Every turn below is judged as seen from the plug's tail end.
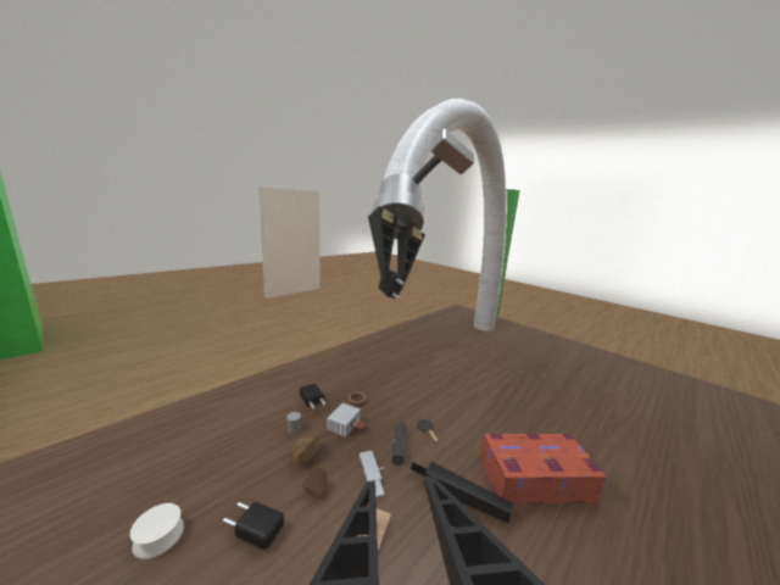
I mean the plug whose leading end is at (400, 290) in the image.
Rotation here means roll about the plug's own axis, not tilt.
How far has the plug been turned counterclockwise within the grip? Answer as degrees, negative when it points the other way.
-13.6
